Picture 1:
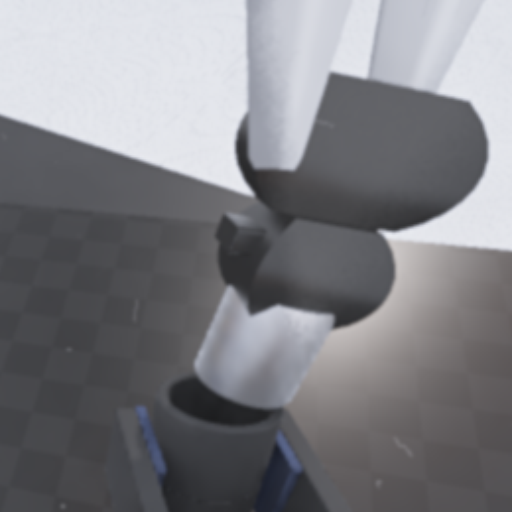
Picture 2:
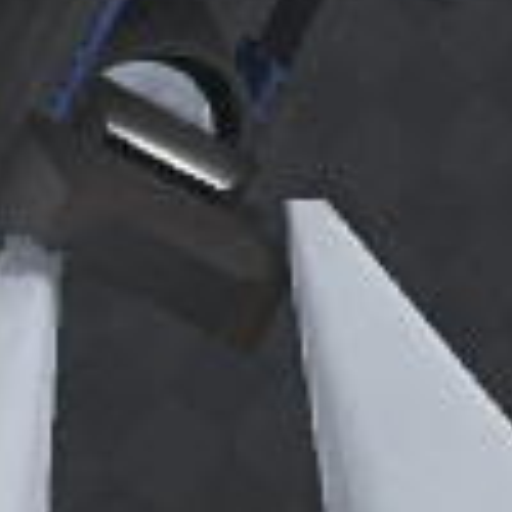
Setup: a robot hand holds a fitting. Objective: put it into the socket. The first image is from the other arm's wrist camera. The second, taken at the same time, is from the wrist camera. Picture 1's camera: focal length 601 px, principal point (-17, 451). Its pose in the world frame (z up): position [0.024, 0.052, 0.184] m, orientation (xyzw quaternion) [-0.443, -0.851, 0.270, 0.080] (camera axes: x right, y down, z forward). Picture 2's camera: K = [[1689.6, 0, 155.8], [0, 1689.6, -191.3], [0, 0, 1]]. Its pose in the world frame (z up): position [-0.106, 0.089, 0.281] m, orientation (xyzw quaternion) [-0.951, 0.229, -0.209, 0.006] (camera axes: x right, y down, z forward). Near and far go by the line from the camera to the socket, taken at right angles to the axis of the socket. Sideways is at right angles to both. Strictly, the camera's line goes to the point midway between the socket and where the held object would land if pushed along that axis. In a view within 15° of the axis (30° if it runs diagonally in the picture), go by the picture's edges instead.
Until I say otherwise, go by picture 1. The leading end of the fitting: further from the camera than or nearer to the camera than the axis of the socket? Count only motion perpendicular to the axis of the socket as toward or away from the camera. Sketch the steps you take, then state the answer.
Picture 1: leading end at (241, 381), socket at (219, 398)
Picture 2: leading end at (142, 129), socket at (169, 125)
Let g be the gap along the axis, d the offset away from picture 1's camera, and s the offset to the right in picture 1
s ≈ 2.7 mm
In picture 1 it looks 3.3 mm out along the axis: 0.89 g + 0.46 d - 0.01 s = 3.3
In picture 2 it looks -3.1 mm across the axis (right is positive): -0.95 d - 0.31 s = -3.1
Solving: g = 2.5 mm, d = 2.4 mm
Final answer: Further

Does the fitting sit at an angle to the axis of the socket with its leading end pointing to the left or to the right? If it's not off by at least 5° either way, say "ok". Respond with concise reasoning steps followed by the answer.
Leading end at (241, 381)
30 mm back along its center line: (336, 191)
If it were straight, that would be at (295, 186)
The difference has a component of 42.0 px to the right
At about 8.15 px/mm, that's 42.0 / 8.15 = 5.2 mm
Its tail end leans asin(5.2 / 30) = 10° that way, so its leading end points to the left
Final answer: Left
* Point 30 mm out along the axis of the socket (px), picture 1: (268, 207)
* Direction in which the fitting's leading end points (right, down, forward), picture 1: [-0.17, 0.78, 0.60]
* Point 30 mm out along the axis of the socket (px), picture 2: (212, 243)
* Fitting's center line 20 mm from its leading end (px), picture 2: (142, 182)
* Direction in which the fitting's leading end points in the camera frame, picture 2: [-0.01, -0.08, 1.00]
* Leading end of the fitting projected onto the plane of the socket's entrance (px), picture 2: (139, 120)
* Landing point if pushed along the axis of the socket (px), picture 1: (237, 395)

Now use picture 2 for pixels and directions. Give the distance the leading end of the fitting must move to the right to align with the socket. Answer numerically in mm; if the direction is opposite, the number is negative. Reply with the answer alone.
3.1

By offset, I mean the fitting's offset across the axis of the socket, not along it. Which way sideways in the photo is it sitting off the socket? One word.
left
